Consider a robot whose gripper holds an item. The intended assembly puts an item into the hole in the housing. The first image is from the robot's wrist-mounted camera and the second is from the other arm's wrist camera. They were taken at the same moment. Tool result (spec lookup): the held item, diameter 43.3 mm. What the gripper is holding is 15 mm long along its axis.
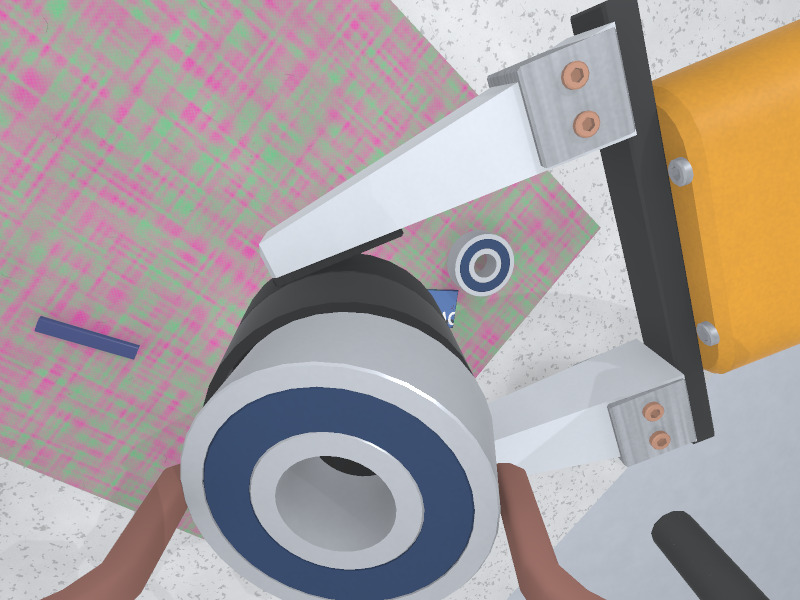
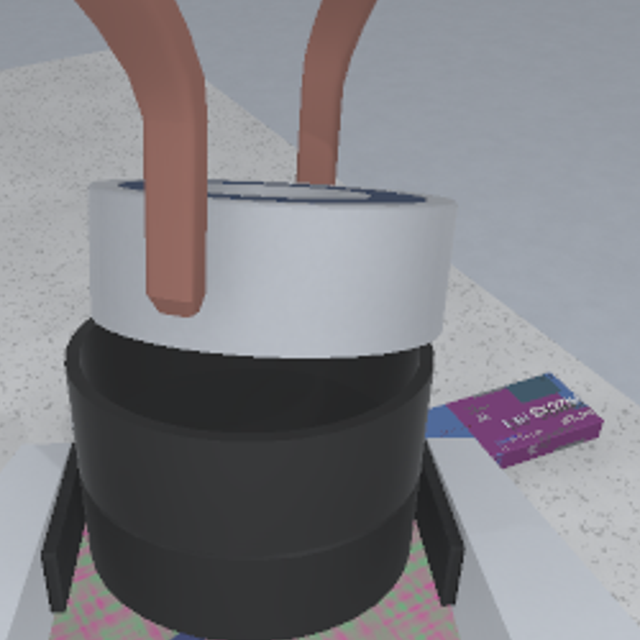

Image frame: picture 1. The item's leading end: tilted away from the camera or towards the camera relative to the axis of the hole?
Towards

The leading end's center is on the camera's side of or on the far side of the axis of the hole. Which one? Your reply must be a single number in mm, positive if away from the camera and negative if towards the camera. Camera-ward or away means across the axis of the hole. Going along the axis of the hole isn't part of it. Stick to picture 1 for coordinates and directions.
-3.0

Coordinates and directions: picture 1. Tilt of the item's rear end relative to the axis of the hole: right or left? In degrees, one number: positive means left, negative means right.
13

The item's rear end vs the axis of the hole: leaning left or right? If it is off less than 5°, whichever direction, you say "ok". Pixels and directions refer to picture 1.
Left

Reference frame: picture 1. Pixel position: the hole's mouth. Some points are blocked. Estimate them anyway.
[346, 432]

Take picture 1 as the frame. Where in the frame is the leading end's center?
[357, 435]

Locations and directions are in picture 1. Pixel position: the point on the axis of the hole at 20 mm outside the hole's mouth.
[347, 520]

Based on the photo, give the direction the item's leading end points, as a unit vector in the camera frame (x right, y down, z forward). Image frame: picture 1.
[0.12, -0.38, 0.92]

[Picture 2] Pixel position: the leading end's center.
[266, 315]

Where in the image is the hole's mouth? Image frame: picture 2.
[249, 344]

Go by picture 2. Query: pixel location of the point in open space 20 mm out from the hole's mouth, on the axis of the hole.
[249, 190]

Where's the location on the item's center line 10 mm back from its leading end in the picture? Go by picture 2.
[270, 233]

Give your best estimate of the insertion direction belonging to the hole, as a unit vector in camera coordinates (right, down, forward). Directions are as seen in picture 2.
[0.00, 0.83, 0.55]

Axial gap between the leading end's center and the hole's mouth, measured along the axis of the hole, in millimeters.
5.3 mm

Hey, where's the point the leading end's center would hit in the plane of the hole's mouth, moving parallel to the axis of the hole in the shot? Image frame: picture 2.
[266, 353]

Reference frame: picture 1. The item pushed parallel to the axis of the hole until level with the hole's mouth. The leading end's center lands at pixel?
[356, 416]

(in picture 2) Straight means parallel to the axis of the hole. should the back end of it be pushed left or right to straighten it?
left

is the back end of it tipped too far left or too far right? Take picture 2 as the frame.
right
